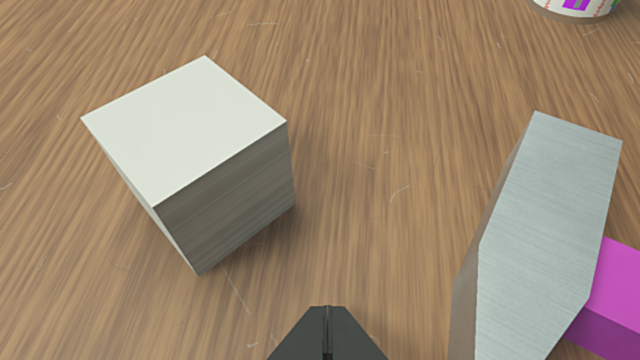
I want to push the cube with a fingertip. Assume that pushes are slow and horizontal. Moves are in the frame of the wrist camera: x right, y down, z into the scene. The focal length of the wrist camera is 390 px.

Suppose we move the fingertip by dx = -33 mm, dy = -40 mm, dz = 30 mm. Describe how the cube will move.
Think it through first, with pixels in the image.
The push goes from [327, 311] to [246, 190].
In the image, it goes mostly up.
The center of mass is at [201, 165]. Projected to the push's height, it's at [213, 193].
The push's line passes right of the center of mass.
Pushing up, right of the center of mass, turns it counterclockwise.
Answer: It slides, and turns counterclockwise by about 15° (seen from above).
